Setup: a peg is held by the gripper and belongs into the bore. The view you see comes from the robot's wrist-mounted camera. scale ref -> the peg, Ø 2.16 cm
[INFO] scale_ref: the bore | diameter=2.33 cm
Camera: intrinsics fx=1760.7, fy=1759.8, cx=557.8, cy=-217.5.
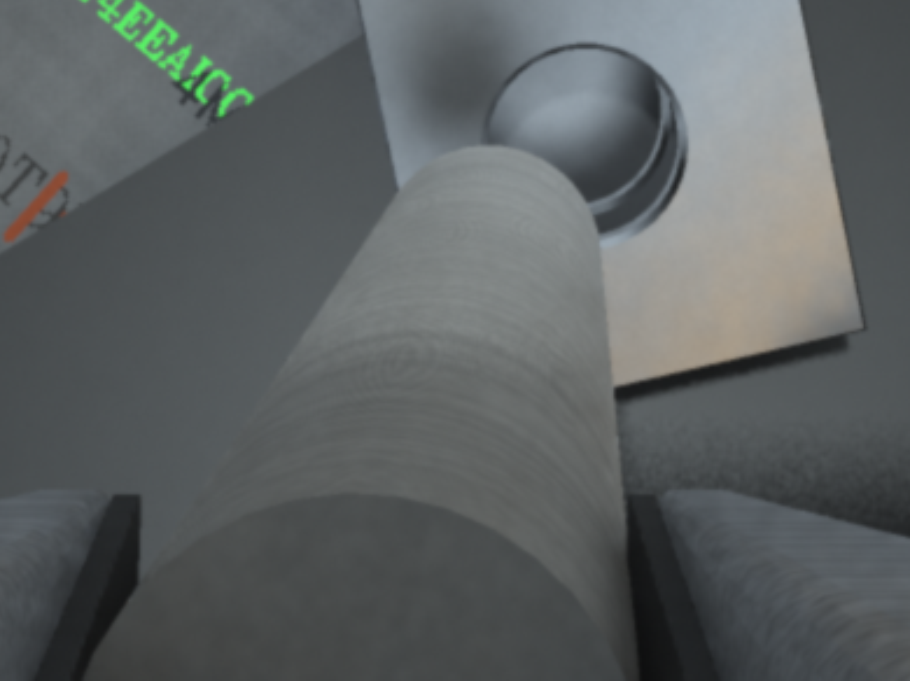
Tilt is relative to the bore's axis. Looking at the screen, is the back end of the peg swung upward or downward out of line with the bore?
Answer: upward

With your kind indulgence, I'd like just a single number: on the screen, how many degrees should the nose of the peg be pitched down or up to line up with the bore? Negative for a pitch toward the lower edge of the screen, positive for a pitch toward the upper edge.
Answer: +6°

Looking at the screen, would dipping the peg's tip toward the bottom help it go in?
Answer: No

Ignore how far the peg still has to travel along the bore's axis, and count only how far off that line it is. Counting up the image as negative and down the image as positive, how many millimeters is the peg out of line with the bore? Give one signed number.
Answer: +0.9 mm

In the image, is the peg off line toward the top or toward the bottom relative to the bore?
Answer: Toward the bottom

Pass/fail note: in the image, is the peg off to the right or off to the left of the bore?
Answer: Off to the left

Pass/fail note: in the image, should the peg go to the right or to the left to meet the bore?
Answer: To the right

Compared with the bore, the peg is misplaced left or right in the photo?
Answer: Left

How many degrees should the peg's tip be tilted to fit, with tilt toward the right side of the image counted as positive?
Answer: -5°
